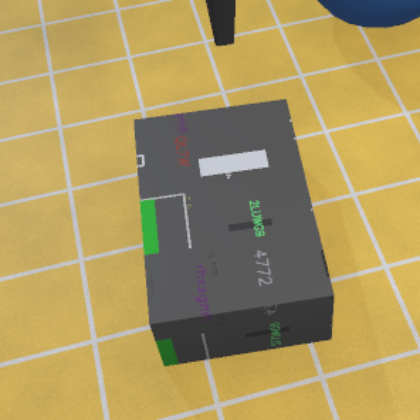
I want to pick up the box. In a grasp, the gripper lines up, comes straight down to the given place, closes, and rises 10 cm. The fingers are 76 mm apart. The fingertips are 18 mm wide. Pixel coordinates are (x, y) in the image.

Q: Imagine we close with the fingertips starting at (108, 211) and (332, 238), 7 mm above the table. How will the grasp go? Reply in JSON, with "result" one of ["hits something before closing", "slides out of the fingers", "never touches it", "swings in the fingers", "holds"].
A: {"result": "holds"}
